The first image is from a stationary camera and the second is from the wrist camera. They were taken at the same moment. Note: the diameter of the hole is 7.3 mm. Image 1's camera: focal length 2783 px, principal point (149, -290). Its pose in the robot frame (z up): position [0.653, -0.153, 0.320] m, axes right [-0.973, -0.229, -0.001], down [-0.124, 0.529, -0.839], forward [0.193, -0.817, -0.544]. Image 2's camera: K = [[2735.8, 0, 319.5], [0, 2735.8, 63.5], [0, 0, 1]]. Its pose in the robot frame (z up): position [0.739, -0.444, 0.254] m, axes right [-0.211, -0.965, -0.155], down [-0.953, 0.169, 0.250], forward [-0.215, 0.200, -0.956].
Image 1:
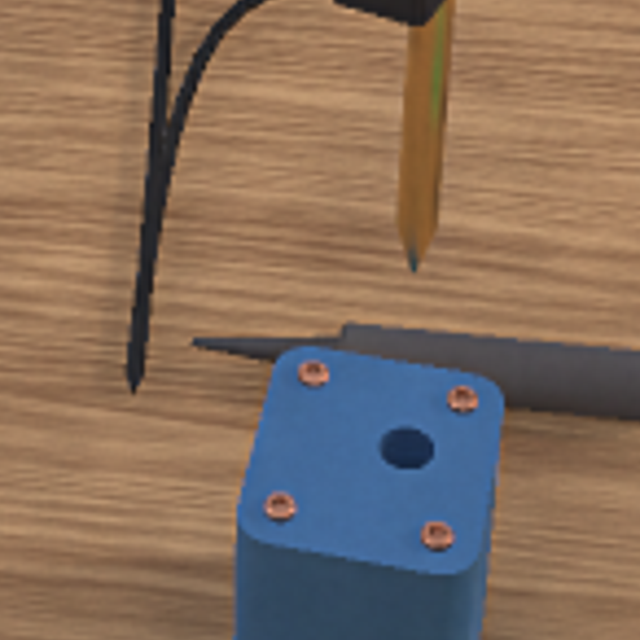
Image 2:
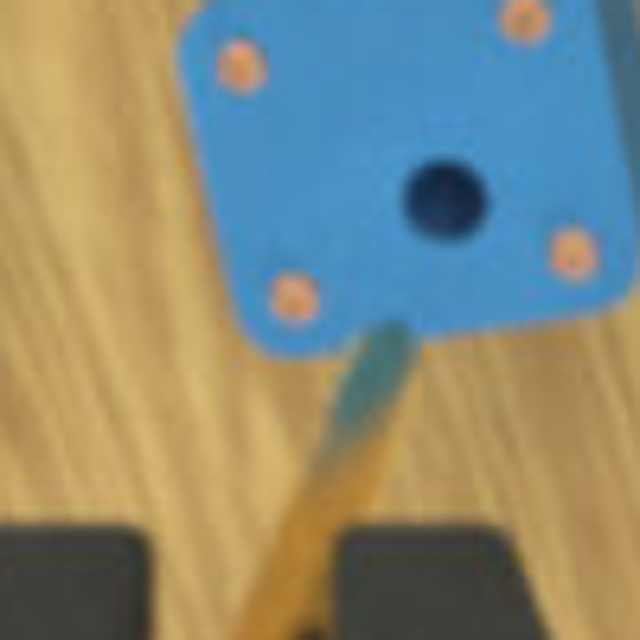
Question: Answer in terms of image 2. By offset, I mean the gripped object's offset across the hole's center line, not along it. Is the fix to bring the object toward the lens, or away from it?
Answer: Away from the lens, 0.8 mm.
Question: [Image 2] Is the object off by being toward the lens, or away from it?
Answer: Toward the lens, 0.8 mm.
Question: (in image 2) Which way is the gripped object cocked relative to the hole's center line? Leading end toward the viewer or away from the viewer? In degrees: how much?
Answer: 0.0 degrees
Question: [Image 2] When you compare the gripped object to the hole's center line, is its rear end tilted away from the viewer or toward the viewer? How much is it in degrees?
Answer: 0.0 degrees
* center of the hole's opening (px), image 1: (406, 448)
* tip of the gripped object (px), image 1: (413, 270)
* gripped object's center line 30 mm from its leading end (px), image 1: (426, 86)
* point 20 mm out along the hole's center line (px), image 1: (414, 338)
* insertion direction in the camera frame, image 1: [0.00, 0.84, 0.54]
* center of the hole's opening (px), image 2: (445, 201)
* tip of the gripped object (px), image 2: (399, 322)
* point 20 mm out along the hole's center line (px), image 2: (416, 281)
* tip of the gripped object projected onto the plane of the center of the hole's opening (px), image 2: (448, 192)
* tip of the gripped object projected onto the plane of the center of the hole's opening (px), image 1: (401, 445)
